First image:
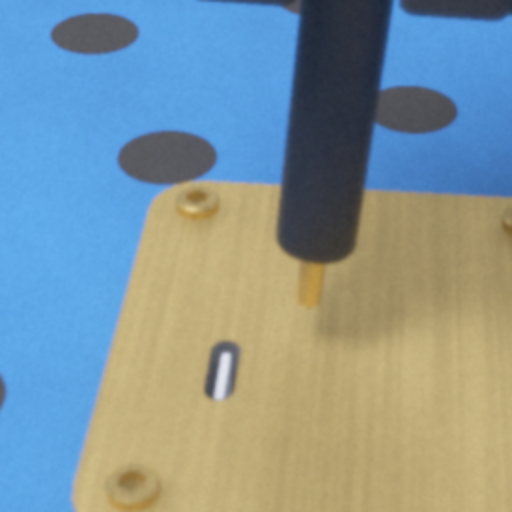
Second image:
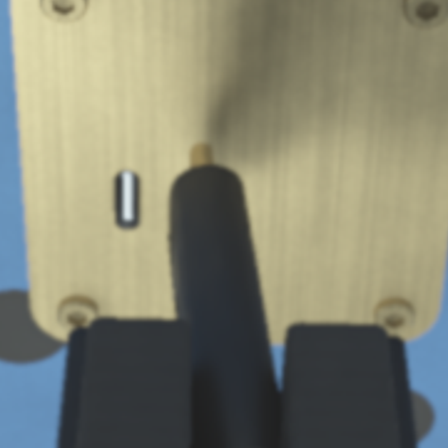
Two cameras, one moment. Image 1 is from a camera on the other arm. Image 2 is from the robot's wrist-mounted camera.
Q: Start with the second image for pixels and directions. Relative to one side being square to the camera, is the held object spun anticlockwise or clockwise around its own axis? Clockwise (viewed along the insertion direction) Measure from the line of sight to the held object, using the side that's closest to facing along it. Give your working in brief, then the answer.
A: Across its tip, its midline runs from [188, 172] to [211, 172]
Square to the camera, that would run from [188, 174] to [211, 171]
So it's rolled about 8° clockwise
Answer: clockwise
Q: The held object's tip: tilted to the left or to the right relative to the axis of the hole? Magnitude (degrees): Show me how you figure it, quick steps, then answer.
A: Tip at [199, 172]
30 mm back along its center line: [226, 363]
If it were straight, that would be at [196, 376]
The difference has a component of 29.0 px to the right
At about 10.76 px/mm, that's 29.0 / 10.76 = 2.7 mm
Its rear end leans asin(2.7 / 30) = 5° that way, so its tip points to the left
Answer: left, 5°
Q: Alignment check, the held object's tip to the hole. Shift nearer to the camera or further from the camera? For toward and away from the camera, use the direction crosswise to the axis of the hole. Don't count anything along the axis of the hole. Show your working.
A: The second image: tip at [199, 172], hole at [127, 200]
The first image: tip at [310, 285], hole at [222, 369]
Let g be the gap along the axis, d the offset away from the second image's camera, and s the offset to the right in the second image
s ≈ 7.8 mm
In the second image it looks -3.5 mm out along the axis: 0.65 g + 0.76 d - 0.02 s = -3.5
In the first image it looks 8.2 mm out along the axis: 0.74 g - 0.66 d - 0.12 s = 8.2
Solving: g = 4.8 mm, d = -8.5 mm
Answer: further
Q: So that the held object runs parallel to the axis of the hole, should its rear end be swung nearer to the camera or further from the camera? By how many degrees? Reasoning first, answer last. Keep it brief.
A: If it were straight, the held object would be seen about 39° from end-on
It's seen about 37° from end-on
Its rear end leans 39 - 37 = 2° nearer to the camera, so its tip points further from the camera
Answer: further, 2°
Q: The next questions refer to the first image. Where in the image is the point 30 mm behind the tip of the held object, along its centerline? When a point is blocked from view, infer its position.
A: [346, 12]
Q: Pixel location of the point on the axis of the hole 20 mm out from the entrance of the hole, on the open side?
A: [215, 205]
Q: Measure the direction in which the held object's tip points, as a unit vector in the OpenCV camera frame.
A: [-0.15, 0.78, 0.61]
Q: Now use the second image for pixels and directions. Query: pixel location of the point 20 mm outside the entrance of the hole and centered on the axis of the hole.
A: [118, 326]
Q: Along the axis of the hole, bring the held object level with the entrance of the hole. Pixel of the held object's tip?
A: [200, 144]
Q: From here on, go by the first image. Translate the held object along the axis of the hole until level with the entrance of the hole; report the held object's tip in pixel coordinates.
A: [309, 321]
